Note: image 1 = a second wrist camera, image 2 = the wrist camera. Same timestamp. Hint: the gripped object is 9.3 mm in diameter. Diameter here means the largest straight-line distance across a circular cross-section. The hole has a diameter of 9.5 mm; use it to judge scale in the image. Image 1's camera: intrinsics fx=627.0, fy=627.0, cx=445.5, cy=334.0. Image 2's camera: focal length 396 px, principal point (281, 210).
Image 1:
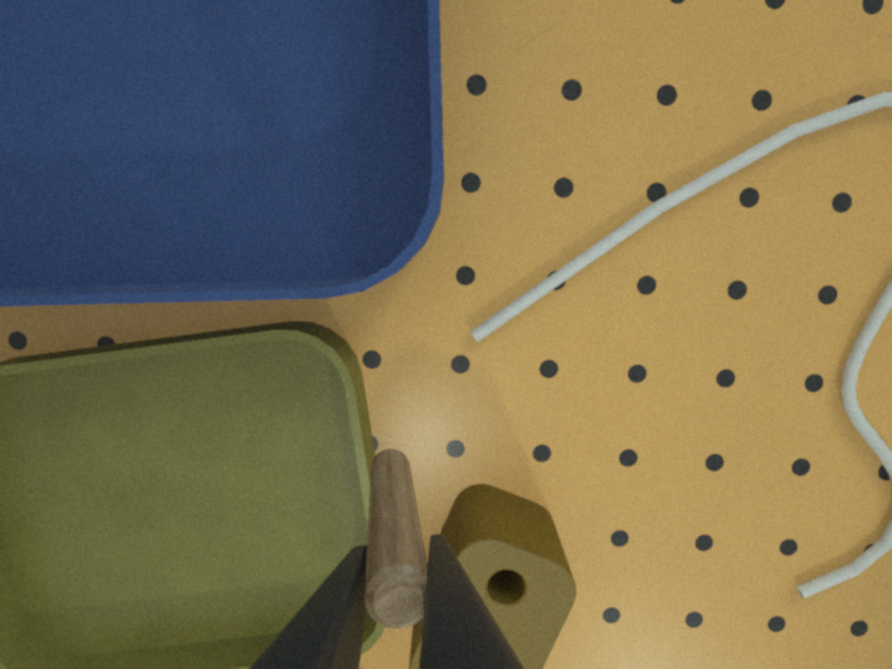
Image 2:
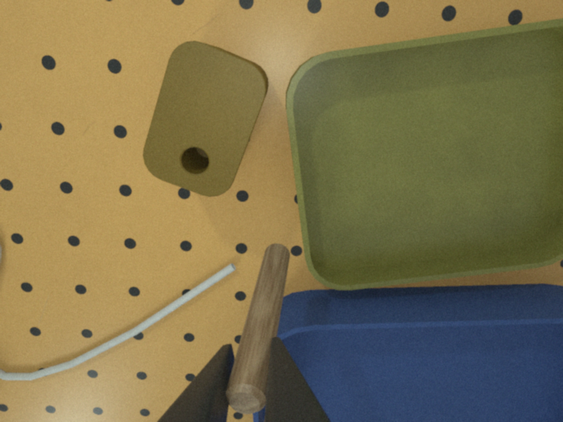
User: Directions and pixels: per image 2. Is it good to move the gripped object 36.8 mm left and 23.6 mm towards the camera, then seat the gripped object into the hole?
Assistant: No. Swing the gripped object's back end 5° right and 7° towards the camera, pivoting on its tip. Then make that move, and guide it straight in.

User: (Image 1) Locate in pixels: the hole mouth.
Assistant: (506, 588)

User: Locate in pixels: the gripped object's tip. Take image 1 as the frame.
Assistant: (390, 466)

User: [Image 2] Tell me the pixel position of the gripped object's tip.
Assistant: (277, 252)

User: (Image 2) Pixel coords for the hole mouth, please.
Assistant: (194, 161)

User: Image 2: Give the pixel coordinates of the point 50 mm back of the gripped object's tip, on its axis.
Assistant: (254, 356)

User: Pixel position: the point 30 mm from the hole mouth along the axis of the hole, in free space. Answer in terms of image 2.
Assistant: (173, 186)

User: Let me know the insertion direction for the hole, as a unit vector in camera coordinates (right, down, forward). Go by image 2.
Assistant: [-0.01, -0.35, 0.94]

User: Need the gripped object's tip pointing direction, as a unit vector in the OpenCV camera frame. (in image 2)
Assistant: [0.11, -0.43, 0.90]

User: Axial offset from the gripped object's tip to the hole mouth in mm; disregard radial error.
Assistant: 3.4 mm

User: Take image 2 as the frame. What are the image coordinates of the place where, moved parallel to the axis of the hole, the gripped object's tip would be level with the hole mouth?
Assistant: (277, 248)

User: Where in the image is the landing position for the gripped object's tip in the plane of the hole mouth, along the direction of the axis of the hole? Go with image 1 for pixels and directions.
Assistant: (391, 461)
